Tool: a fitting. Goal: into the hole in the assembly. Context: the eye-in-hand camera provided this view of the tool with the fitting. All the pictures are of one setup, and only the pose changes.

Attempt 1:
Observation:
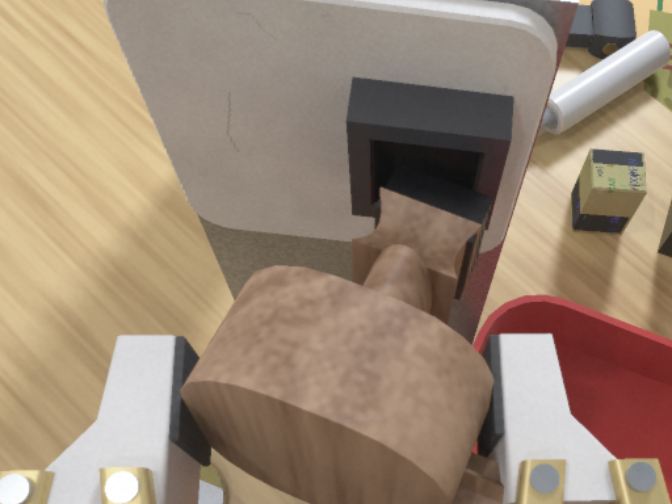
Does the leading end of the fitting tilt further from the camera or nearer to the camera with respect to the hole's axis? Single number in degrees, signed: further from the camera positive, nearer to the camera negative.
7

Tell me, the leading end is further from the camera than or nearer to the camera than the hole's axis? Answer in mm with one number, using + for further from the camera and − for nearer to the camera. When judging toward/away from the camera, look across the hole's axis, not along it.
4

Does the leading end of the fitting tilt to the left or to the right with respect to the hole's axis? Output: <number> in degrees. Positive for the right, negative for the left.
17

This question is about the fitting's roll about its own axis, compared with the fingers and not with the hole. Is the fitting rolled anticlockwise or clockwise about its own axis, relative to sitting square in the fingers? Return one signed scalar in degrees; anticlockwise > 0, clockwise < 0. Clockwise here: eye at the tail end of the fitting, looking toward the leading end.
-2
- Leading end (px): (441, 212)
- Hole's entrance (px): (424, 181)

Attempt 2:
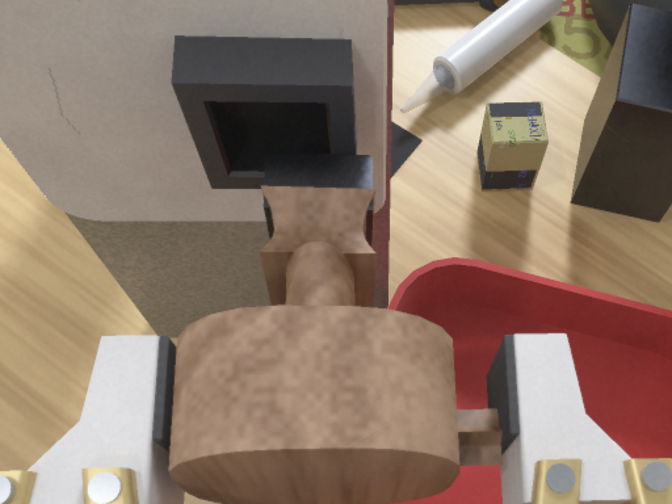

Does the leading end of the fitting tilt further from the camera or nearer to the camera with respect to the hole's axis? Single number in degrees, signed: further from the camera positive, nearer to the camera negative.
0

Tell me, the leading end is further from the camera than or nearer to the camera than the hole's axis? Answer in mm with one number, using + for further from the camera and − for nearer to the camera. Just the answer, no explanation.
5

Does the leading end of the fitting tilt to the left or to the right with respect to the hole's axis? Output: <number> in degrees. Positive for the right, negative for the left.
0

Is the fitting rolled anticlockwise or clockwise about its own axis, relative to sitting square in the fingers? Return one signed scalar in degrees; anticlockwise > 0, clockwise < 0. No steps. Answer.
-3
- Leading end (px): (321, 183)
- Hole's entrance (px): (275, 142)

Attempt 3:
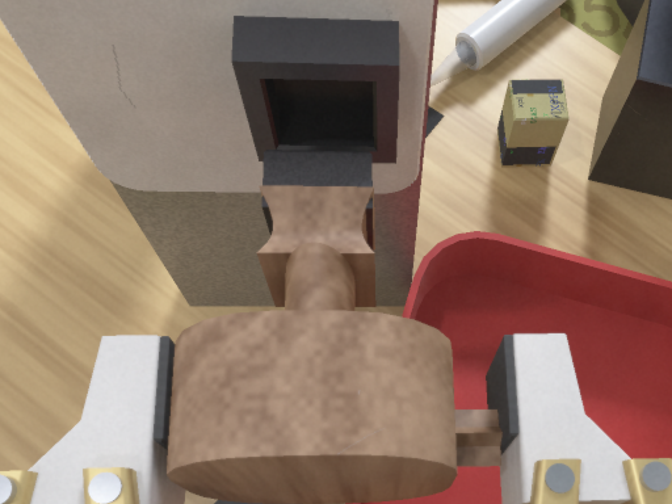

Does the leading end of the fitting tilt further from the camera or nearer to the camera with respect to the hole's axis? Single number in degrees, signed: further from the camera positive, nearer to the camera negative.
0

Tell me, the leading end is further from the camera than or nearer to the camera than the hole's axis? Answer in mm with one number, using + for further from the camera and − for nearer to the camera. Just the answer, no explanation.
0

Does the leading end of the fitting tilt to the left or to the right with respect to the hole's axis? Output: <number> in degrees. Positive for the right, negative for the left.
0

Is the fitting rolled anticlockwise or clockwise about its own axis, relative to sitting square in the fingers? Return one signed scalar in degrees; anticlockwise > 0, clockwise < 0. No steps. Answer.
0
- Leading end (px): (322, 179)
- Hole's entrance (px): (322, 118)

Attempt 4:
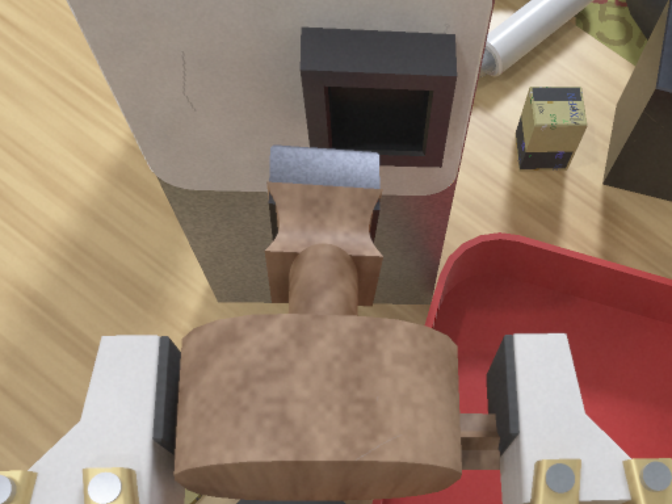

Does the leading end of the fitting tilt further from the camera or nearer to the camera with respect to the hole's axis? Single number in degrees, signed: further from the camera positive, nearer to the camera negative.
-2

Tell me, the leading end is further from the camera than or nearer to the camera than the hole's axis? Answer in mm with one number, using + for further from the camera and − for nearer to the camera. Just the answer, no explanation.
-7

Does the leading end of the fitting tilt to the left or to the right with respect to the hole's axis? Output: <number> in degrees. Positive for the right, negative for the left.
0

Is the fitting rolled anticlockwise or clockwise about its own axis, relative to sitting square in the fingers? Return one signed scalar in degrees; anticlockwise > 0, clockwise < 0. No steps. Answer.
-5
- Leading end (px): (324, 176)
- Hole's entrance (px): (378, 123)

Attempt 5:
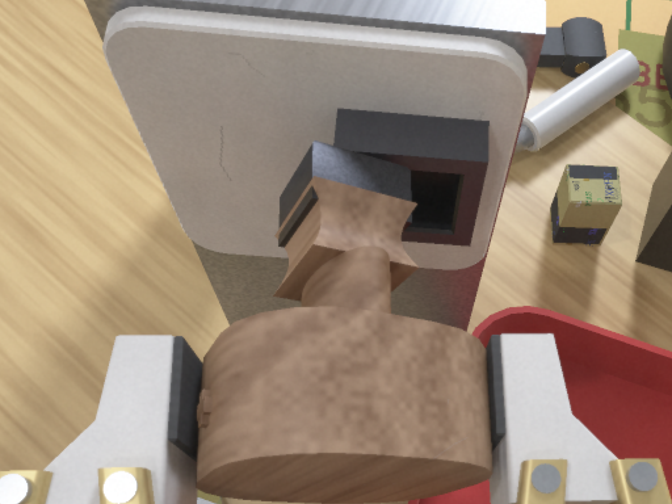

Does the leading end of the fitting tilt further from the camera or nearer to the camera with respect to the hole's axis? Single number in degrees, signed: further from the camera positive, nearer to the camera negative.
-4

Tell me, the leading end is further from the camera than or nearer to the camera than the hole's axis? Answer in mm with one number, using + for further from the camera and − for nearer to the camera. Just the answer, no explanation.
-10

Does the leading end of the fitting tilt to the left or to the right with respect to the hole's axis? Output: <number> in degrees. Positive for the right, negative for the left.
-5

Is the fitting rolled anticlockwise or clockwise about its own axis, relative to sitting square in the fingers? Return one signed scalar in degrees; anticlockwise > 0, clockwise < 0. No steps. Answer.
-25
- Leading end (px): (343, 179)
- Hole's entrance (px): (408, 202)

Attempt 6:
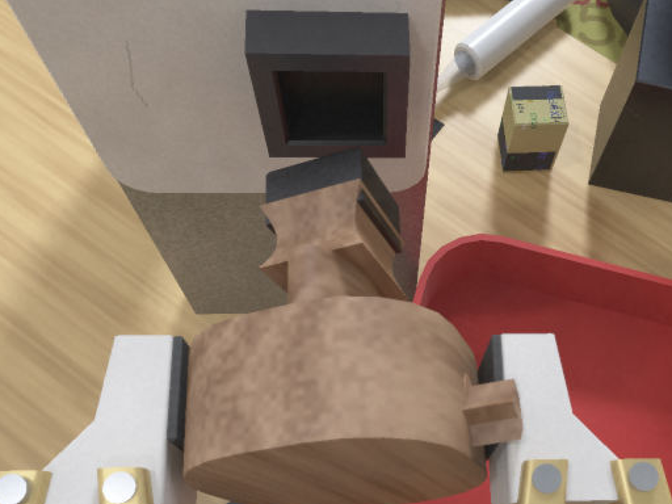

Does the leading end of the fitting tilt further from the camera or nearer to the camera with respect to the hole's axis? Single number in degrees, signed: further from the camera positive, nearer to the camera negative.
2

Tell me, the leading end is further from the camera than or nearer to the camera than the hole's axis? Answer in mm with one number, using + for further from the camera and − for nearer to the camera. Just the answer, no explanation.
2

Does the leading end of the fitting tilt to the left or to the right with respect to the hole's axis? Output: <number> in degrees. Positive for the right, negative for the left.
-1

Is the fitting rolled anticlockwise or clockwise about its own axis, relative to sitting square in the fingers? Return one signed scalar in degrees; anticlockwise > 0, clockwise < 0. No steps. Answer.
22
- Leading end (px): (335, 187)
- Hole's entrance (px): (333, 111)

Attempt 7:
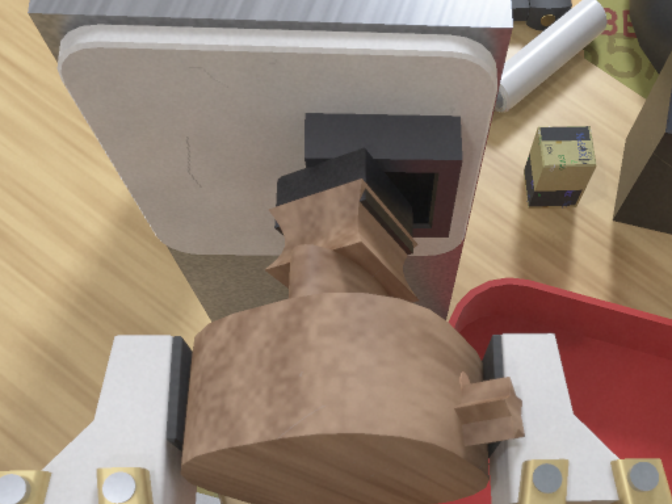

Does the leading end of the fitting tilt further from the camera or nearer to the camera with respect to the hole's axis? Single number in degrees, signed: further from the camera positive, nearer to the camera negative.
5

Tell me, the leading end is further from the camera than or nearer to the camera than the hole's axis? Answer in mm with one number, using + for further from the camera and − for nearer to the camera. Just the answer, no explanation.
-6

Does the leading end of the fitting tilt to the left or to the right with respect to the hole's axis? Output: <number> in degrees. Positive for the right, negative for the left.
1

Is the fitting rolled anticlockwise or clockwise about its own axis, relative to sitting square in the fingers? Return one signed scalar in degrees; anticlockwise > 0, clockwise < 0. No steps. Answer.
28
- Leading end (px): (347, 190)
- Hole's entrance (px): (383, 201)

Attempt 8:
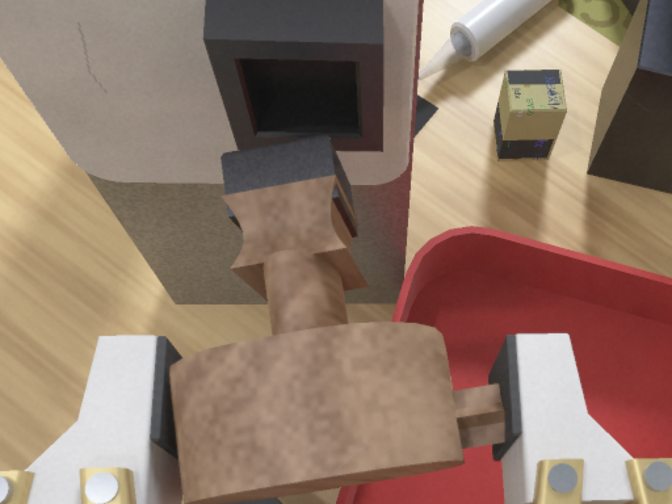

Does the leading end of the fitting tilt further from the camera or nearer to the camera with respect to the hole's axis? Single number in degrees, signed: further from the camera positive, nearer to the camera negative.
-7

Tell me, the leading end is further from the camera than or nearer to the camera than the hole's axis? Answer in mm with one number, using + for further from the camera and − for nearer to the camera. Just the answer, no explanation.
3

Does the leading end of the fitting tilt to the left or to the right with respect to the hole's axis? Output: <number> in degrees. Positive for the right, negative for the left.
-9

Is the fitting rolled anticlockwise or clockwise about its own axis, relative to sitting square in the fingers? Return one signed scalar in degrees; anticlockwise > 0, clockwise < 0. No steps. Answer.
8
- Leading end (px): (289, 166)
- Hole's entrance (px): (303, 102)
